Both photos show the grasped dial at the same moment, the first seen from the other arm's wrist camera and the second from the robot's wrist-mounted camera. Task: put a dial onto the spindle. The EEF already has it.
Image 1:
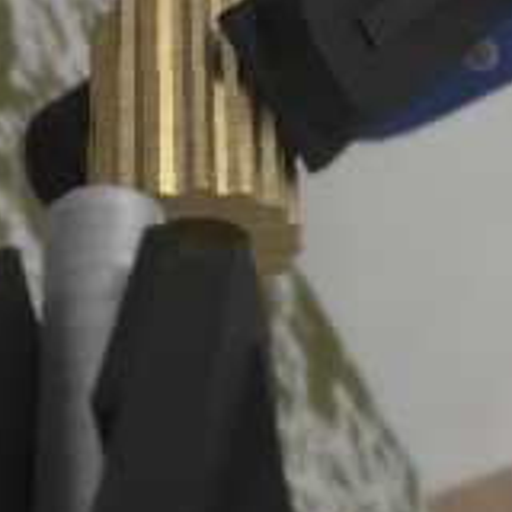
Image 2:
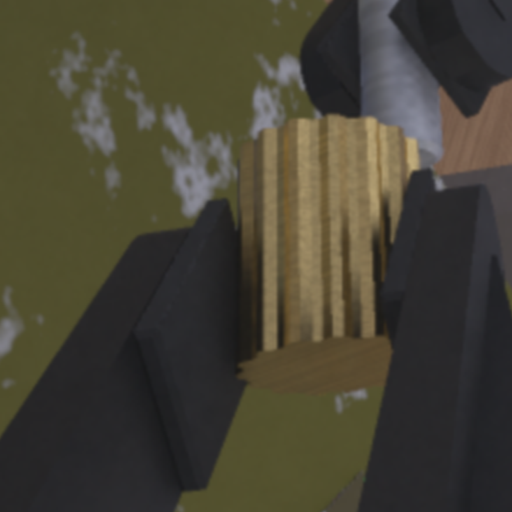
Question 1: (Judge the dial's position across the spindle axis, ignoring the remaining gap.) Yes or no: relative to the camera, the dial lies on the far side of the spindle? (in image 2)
No
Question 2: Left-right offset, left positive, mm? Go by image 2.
7 mm
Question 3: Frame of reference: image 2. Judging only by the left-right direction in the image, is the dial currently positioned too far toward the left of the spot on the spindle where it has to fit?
Yes
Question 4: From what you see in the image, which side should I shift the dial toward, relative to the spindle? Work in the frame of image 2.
The right
